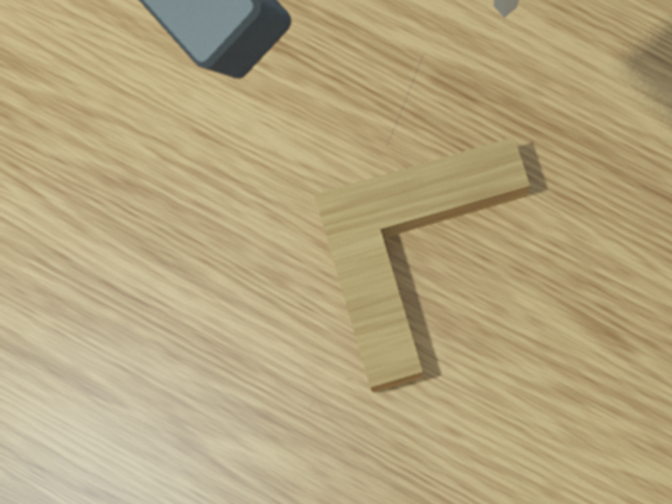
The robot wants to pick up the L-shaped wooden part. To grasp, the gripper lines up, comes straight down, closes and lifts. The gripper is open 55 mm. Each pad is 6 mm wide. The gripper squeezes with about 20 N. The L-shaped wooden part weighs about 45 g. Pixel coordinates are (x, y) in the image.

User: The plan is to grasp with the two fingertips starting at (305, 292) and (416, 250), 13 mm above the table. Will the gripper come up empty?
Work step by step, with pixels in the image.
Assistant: Way in: clear.
The fingers overlap it by 5 mm from their tips.
Width at the pads: 24 mm
Once gripped, the pads press on it about 5° from head-on.
Weight: about 45 g
Center of mass: (403, 243), 22 mm horizontally from the middle of where it's gripped
The pads can hold that.
Answer: No
